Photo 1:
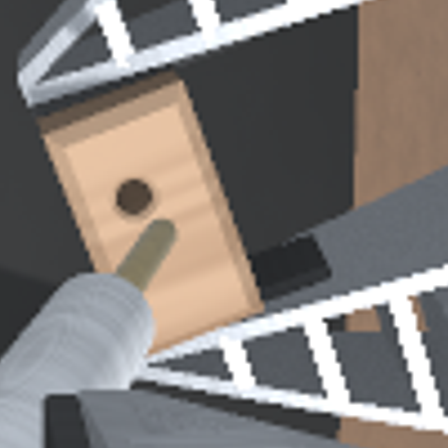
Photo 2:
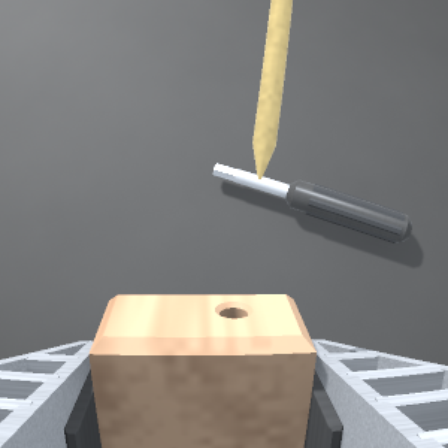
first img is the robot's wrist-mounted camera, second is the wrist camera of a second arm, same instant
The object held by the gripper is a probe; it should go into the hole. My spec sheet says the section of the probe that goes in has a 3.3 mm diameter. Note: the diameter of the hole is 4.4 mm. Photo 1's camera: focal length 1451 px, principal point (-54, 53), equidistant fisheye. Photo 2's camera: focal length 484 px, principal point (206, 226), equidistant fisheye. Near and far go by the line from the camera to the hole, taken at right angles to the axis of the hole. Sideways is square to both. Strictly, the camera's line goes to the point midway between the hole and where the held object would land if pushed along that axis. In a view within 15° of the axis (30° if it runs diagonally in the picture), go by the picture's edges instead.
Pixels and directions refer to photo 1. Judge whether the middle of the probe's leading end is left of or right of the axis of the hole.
right
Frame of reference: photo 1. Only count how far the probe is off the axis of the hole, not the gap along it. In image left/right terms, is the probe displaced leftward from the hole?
No
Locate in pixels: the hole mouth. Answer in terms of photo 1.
(134, 198)
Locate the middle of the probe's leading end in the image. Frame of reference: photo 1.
(169, 221)
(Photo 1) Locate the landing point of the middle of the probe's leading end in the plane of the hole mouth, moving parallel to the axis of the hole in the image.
(139, 170)
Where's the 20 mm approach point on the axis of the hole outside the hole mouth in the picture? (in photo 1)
(163, 251)
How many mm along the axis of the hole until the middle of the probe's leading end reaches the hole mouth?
20.5 mm
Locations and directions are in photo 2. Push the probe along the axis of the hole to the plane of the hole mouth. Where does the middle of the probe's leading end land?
(254, 314)
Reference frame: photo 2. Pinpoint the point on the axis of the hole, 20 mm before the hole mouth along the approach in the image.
(236, 180)
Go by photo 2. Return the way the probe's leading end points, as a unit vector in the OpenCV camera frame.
[-0.15, 0.99, -0.03]
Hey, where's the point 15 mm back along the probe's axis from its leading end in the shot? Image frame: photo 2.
(272, 76)
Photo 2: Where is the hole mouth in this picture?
(233, 309)
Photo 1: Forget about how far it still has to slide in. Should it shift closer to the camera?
No
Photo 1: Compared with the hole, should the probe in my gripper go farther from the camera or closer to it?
It should go farther from the camera.
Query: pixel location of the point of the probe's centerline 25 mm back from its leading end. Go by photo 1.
(121, 293)
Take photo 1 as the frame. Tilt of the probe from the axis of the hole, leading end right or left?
right
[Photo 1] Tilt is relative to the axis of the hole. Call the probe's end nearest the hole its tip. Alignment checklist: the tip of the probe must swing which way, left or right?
left
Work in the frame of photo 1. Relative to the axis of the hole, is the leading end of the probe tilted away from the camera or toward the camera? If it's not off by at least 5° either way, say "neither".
away
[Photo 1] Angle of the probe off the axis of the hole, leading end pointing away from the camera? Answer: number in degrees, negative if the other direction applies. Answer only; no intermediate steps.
11
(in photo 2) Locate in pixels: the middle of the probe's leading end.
(259, 179)
